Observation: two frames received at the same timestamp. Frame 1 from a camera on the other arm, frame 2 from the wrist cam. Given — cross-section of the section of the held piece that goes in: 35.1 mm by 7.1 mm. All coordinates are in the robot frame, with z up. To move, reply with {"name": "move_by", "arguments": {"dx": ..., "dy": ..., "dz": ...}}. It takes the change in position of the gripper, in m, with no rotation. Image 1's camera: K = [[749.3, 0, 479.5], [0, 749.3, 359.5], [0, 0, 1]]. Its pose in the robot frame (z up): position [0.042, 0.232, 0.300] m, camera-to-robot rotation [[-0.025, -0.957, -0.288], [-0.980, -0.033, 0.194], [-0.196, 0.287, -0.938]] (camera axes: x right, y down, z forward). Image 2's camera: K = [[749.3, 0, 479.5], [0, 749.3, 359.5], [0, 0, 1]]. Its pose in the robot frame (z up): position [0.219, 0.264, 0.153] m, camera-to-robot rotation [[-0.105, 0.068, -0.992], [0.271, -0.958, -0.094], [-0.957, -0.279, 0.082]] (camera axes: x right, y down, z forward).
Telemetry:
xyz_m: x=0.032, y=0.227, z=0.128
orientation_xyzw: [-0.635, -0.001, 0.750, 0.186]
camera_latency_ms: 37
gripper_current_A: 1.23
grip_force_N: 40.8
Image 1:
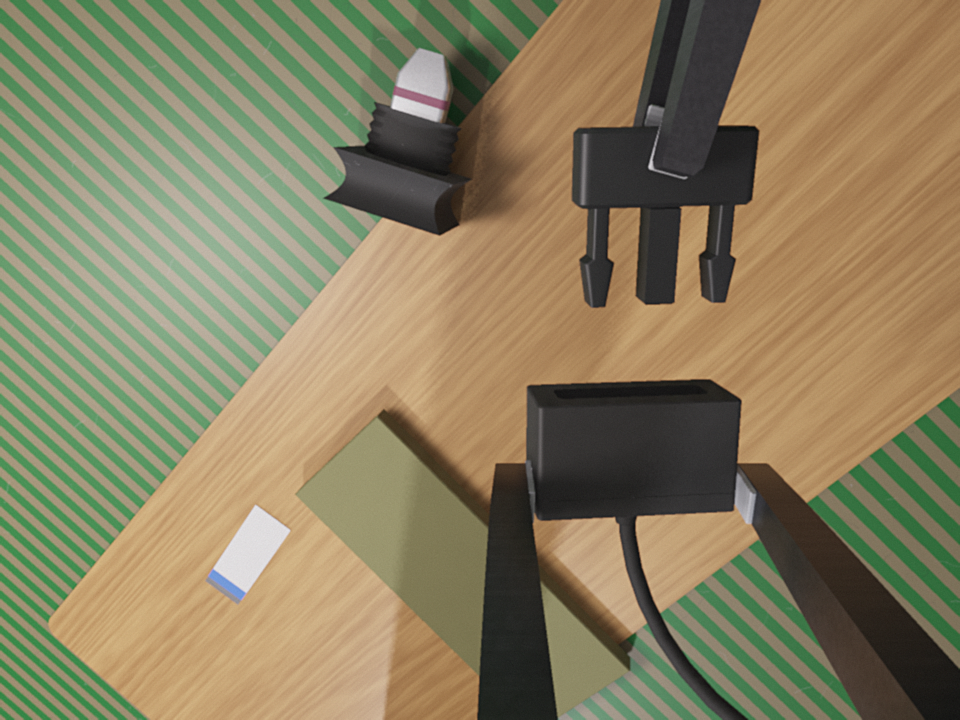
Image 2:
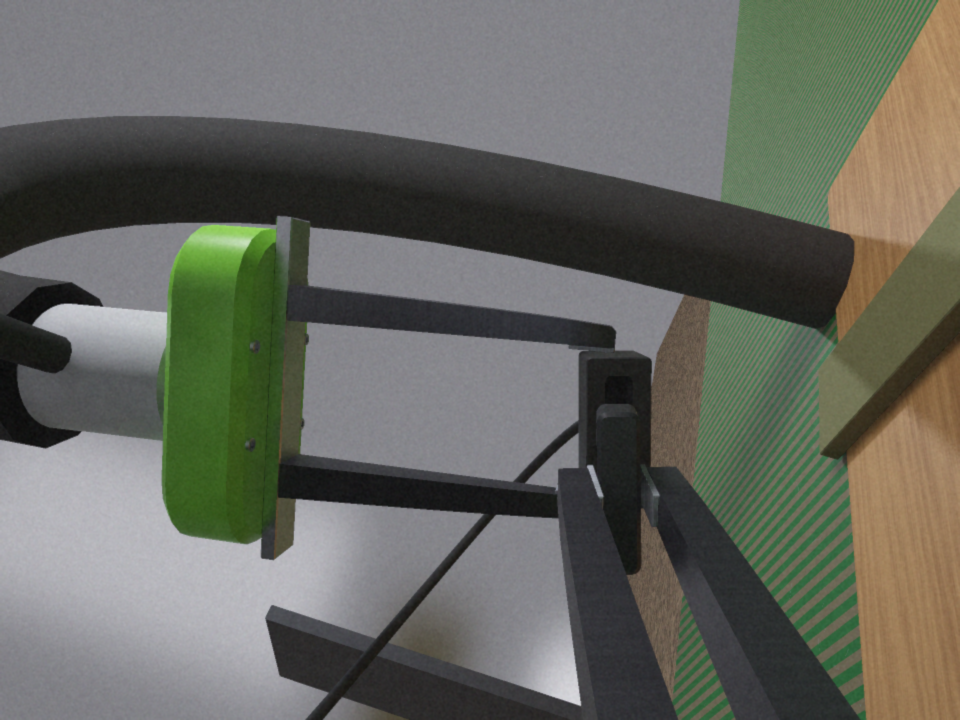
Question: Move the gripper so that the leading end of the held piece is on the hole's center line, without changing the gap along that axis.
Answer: {"name": "move_by", "arguments": {"dx": 0.000, "dy": 0.005, "dz": -0.003}}
